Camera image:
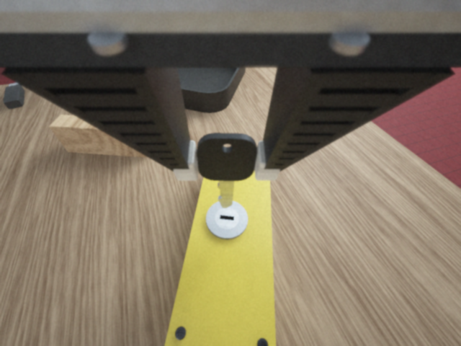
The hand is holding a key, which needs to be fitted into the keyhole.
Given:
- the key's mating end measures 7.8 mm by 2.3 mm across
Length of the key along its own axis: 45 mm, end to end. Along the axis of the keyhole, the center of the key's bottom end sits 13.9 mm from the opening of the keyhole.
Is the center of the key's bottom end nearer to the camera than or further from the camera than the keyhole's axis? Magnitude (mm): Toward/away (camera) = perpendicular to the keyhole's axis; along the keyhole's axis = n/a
nearer, 0.9 mm
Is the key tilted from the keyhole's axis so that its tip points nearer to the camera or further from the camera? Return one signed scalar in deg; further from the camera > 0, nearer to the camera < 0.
-3
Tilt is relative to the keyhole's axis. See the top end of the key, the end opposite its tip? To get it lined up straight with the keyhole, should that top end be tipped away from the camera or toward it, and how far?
Toward the camera, 3 degrees.
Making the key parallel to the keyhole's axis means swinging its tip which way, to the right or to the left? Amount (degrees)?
0°
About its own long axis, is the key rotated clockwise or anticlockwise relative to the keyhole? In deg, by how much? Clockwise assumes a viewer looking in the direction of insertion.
anticlockwise, 7°
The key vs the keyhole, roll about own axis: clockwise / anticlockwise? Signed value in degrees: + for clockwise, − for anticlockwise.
-7
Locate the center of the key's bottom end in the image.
[224, 206]
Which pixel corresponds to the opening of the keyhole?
[226, 217]
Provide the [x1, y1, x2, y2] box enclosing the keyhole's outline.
[219, 214, 234, 220]
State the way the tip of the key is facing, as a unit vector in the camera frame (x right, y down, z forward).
[-0.03, 0.70, 0.72]
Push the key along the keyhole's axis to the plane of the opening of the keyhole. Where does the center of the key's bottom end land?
[224, 219]
